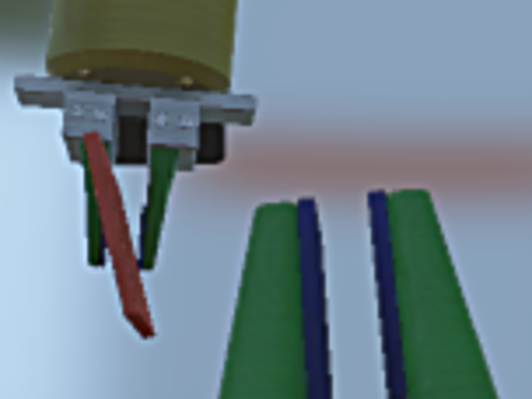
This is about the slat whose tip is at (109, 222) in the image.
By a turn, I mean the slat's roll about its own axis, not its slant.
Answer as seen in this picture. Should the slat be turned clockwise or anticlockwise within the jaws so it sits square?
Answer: Clockwise
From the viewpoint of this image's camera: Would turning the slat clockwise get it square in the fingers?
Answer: Yes
